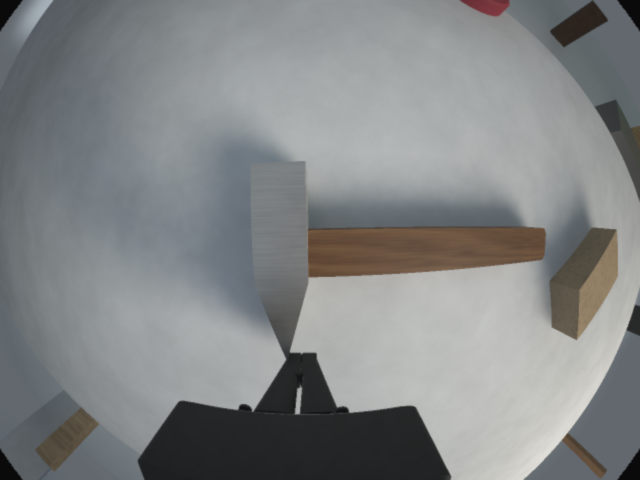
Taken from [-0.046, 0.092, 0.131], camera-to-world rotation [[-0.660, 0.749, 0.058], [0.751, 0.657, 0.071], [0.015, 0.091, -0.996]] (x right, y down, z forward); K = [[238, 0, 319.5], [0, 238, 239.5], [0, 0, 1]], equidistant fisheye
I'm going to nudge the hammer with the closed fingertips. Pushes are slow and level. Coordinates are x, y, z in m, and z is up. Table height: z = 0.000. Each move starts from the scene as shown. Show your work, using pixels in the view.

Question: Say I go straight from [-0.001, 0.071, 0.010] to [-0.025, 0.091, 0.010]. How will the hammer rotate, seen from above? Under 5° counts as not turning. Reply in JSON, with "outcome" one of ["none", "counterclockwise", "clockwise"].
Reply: Center of mass: [302, 246]
Path: [231, 257] to [286, 248]
The line of the push goes through the center of mass.
That leaves almost no lever to turn it.
Answer: {"outcome": "none"}

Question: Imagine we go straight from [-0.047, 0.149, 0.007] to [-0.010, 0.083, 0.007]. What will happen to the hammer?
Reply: Center of mass: [302, 246]
Path: [393, 285] to [259, 258]
Looking along the push, its line passes 0.012 m left of the center of mass.
Pushing on the left turns it clockwise.
Answer: It slides, and turns clockwise by about 20° (seen from above).
